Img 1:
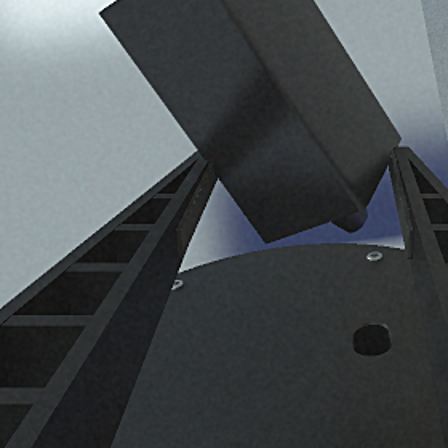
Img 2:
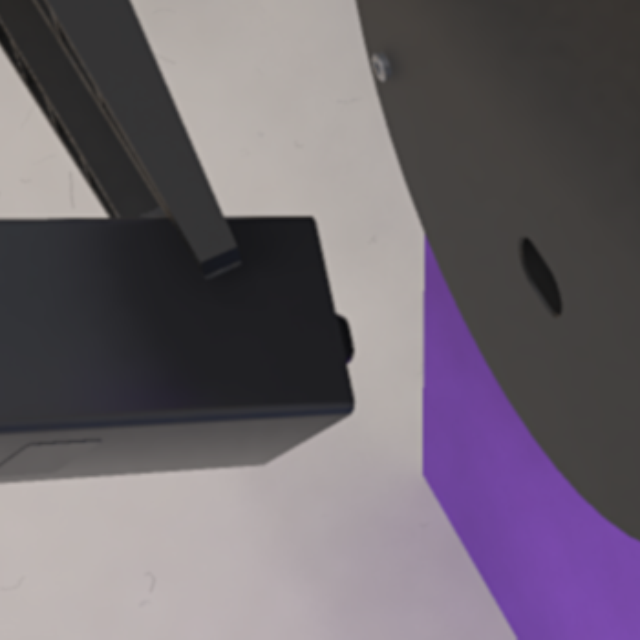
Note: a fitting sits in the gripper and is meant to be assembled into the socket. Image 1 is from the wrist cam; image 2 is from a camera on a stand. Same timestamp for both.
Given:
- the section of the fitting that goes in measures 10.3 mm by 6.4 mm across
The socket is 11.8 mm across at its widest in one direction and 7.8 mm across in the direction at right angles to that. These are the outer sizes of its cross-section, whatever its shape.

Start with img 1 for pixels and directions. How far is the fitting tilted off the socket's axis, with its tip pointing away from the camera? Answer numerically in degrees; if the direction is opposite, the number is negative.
0
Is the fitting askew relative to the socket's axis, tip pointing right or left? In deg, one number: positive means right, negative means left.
25
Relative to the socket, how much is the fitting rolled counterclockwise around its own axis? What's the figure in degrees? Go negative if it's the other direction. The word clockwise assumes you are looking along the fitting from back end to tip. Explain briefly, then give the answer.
Across its tip, its midline runs from [350, 225] to [365, 220]
Matched to the socket, that would run from [350, 228] to [366, 218]
So it's rolled about 26° clockwise
Answer: -26
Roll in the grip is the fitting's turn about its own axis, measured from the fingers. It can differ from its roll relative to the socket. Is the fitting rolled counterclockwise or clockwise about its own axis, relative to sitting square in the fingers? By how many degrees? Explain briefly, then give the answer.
Across its tip, its midline runs from [350, 225] to [365, 220]
Square in the fingers, that would run from [350, 227] to [366, 218]
So it's rolled about 23° clockwise
Answer: Clockwise, 23°
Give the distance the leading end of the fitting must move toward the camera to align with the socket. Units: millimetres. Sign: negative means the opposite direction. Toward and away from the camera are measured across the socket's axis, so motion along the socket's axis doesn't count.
-1.2
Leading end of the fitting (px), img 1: [358, 223]
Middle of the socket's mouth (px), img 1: [371, 338]
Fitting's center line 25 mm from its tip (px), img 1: [291, 124]
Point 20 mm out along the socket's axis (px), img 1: [360, 254]
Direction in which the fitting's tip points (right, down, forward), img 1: [0.53, 0.81, 0.24]
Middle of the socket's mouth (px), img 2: [539, 276]
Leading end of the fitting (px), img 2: [344, 340]
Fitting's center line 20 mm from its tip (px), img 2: [211, 345]
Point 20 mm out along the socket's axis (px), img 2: [402, 325]
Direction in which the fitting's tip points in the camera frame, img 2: [0.87, 0.00, 0.49]
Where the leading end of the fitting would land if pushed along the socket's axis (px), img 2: [535, 272]
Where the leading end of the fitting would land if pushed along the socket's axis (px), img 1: [373, 341]
